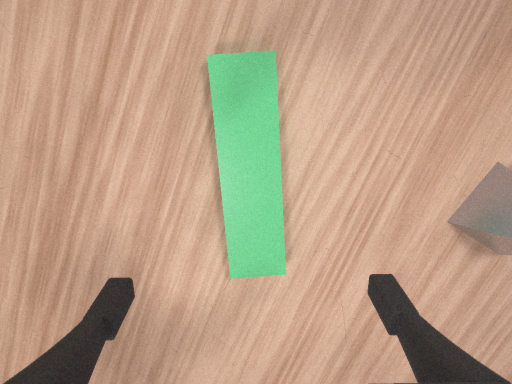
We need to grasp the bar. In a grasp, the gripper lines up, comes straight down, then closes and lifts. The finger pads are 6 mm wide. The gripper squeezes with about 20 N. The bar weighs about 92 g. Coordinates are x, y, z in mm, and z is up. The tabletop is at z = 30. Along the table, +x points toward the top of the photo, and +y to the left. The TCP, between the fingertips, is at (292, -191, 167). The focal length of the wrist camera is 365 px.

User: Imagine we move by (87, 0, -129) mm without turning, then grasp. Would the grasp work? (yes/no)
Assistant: no

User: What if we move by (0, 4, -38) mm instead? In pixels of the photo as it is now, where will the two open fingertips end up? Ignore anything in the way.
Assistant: (150, 239) and (333, 237)

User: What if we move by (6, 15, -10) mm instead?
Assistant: (100, 257) and (321, 255)

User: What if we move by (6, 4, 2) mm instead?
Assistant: (117, 275) and (358, 272)

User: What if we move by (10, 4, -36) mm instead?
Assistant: (145, 220) and (335, 218)

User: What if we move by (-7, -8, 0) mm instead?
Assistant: (157, 303) and (386, 300)

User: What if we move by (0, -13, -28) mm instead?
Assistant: (184, 249) and (378, 247)
